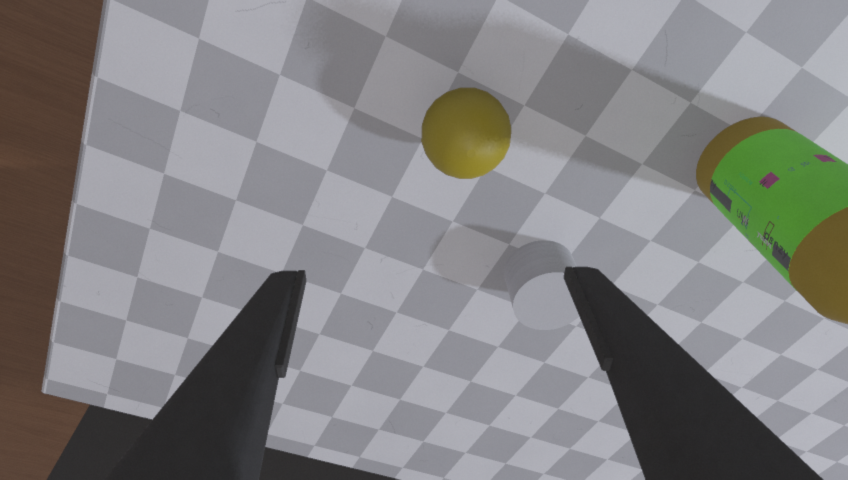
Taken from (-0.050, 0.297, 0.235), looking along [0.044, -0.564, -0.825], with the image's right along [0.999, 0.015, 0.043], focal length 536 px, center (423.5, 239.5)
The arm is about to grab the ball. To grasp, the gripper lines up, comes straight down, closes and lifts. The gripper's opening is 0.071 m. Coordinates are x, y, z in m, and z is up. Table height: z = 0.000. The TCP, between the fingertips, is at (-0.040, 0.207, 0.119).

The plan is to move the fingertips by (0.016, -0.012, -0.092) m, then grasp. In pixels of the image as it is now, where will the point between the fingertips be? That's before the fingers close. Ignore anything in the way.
(460, 163)

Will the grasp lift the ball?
No.

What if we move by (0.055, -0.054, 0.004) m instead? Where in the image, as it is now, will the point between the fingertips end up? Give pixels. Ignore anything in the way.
(598, 406)

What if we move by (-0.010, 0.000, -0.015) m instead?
(400, 242)

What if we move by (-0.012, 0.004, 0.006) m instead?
(393, 276)

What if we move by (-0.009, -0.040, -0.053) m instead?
(403, 271)

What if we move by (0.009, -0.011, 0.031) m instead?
(481, 388)

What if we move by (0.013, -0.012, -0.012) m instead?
(476, 278)

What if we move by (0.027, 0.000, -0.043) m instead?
(506, 194)
